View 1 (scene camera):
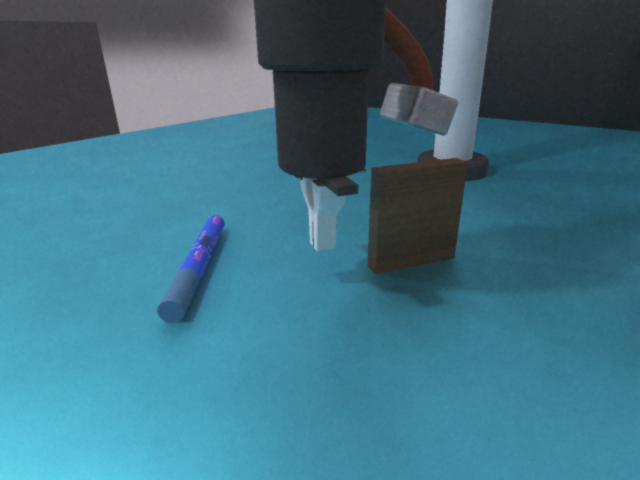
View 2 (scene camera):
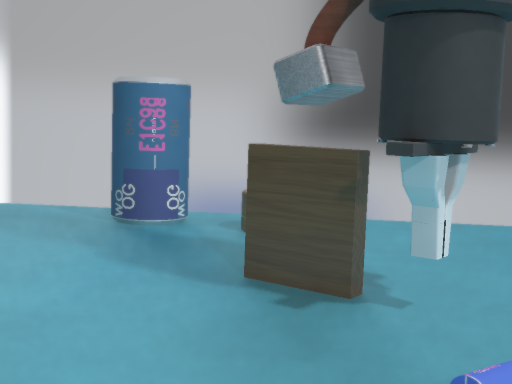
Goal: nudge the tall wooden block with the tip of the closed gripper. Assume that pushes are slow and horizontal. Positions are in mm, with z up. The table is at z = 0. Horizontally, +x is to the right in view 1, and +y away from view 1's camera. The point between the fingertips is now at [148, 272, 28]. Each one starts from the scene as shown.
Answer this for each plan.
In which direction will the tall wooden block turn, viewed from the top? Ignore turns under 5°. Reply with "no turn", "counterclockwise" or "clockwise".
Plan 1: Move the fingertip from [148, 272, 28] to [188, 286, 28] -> no turn
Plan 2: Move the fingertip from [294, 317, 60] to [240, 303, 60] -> no turn
